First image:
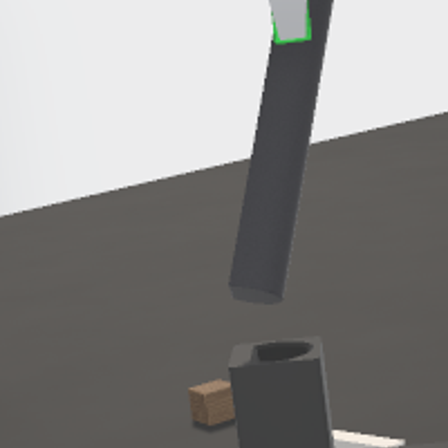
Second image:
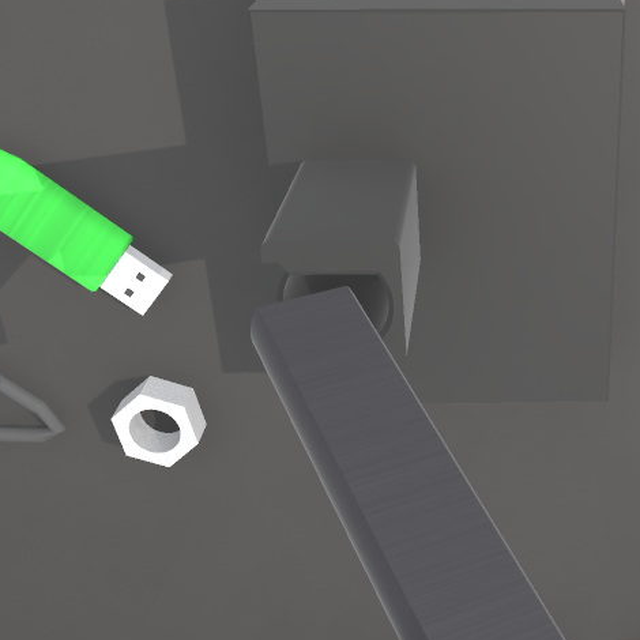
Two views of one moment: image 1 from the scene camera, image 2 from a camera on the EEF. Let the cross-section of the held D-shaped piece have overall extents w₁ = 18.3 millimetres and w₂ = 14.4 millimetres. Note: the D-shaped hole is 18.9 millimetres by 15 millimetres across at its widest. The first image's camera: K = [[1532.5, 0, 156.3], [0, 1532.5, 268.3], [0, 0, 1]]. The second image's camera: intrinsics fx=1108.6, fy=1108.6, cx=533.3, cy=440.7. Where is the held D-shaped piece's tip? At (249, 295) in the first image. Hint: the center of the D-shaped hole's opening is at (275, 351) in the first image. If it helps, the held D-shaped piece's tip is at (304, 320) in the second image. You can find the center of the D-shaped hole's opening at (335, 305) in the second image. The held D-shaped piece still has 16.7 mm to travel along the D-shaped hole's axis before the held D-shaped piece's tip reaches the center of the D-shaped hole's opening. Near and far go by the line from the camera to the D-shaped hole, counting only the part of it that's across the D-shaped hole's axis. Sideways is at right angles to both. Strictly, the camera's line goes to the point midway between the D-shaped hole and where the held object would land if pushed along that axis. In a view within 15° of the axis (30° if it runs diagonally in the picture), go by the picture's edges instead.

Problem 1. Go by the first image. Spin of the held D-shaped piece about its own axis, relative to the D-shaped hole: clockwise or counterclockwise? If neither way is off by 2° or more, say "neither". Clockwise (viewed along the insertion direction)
neither

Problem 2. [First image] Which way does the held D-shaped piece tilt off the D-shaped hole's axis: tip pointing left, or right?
Left

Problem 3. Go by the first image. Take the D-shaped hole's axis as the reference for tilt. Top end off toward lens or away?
away

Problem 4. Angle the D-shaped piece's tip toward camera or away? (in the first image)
away

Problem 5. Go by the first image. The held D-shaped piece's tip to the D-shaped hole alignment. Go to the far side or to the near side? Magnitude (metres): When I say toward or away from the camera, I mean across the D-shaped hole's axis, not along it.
0.0022 m to the far side

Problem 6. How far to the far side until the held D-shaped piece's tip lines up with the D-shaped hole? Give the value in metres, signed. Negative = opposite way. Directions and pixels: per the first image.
0.0022

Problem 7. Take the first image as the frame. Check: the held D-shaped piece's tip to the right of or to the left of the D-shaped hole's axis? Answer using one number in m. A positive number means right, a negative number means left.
-0.0050

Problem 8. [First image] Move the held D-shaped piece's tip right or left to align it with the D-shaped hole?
Right

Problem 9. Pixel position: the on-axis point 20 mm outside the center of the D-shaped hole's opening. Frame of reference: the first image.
(266, 279)

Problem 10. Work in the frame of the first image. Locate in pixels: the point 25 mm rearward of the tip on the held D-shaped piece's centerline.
(264, 206)

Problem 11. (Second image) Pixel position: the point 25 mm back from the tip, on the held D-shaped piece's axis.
(358, 418)

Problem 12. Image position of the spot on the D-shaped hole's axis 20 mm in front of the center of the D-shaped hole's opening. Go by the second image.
(320, 355)

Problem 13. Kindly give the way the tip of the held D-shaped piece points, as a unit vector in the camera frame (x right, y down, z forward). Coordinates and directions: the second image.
[-0.45, -0.66, 0.60]

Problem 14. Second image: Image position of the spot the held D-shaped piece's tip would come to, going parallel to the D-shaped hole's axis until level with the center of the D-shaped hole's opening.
(318, 280)

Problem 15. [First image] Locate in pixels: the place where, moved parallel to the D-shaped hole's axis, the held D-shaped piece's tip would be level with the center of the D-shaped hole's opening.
(257, 355)
